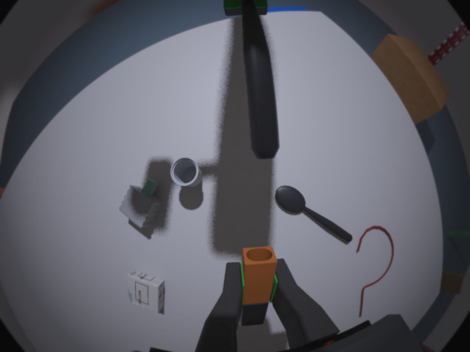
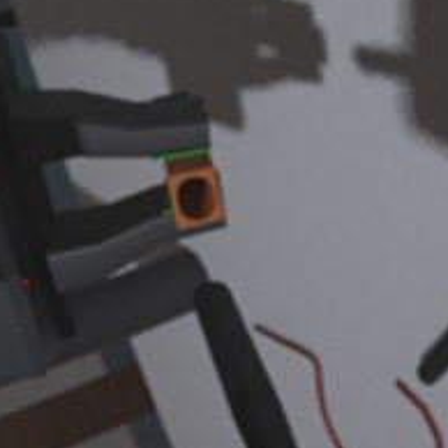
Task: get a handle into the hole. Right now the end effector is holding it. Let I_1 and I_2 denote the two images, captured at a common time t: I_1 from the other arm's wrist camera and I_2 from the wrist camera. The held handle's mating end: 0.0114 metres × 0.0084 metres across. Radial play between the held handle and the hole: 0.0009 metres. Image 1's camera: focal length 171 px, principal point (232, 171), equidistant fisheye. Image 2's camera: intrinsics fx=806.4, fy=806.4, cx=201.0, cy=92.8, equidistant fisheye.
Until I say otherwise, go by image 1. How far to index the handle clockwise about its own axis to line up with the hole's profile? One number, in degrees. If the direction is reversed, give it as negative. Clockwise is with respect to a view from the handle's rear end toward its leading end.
+11
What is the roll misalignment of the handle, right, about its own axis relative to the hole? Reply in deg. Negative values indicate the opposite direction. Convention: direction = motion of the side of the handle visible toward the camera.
+11
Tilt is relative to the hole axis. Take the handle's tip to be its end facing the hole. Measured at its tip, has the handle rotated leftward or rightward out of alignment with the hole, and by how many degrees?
Rightward, 4°
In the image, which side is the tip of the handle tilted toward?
Right
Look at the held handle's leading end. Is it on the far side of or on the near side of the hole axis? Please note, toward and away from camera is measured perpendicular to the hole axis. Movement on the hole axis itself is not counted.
Near side
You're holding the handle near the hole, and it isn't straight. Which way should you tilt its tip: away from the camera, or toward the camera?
away
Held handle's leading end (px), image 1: (266, 158)
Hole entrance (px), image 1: (259, 254)
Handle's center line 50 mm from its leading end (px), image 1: (254, 43)
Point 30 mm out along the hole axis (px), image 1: (263, 200)
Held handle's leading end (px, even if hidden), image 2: (211, 295)
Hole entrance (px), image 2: (196, 198)
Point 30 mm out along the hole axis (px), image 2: (209, 252)
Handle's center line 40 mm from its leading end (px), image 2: (253, 401)
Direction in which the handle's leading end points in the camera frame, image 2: [-0.17, -0.23, 0.96]
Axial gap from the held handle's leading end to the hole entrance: 48 mm
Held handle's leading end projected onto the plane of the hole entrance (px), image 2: (188, 200)
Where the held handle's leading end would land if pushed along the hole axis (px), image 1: (260, 256)
